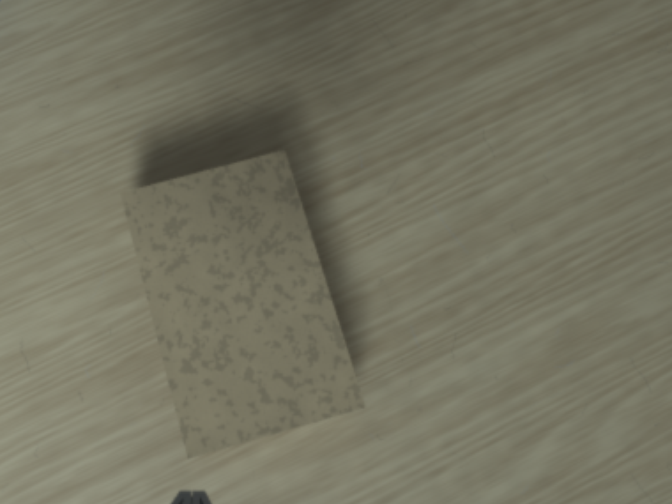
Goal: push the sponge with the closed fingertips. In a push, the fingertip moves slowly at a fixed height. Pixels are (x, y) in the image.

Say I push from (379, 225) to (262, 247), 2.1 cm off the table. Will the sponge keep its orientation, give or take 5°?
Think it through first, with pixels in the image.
In the image, it goes mostly left.
The center of mass is at (237, 301).
The push's line passes above the center of mass.
Pushing left, above the center of mass, turns it counterclockwise.
Answer: No.
